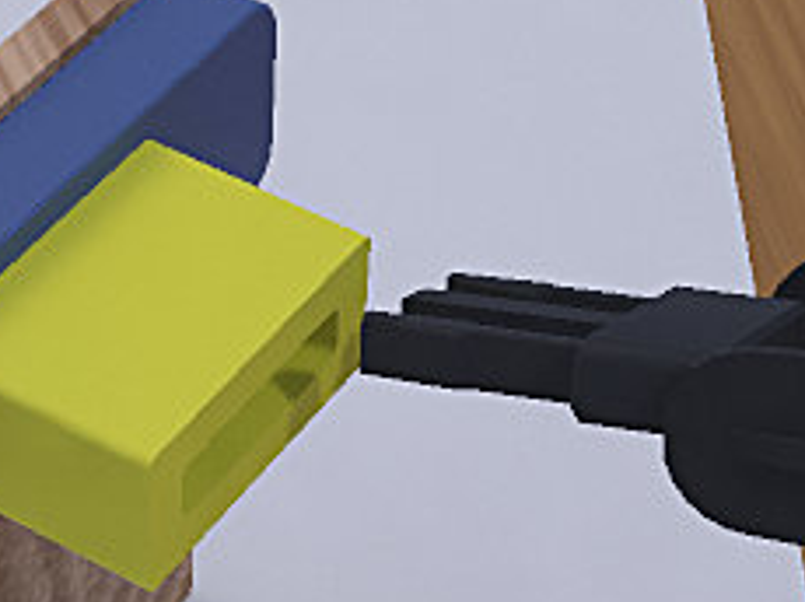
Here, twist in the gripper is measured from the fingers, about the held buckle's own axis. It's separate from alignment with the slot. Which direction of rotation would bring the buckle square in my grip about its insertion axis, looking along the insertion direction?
Counterclockwise
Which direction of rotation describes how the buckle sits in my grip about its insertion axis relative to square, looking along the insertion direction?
Clockwise
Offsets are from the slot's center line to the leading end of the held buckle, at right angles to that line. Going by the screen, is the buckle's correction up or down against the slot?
The correction is down on the screen.
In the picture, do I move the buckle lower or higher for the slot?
Move it lower in the picture.
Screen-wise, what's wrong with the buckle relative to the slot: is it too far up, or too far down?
It's too far up on the screen.
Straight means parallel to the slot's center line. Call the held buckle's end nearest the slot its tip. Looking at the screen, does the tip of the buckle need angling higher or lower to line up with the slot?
Higher
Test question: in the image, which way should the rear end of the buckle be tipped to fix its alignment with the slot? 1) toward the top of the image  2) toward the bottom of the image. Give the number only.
2
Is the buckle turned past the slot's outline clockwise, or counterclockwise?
clockwise
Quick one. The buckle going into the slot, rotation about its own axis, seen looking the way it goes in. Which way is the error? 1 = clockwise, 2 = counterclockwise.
1
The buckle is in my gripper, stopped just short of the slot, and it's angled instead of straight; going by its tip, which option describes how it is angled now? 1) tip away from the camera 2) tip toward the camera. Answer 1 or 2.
1
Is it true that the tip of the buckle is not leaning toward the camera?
Yes
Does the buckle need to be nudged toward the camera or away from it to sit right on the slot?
Toward it
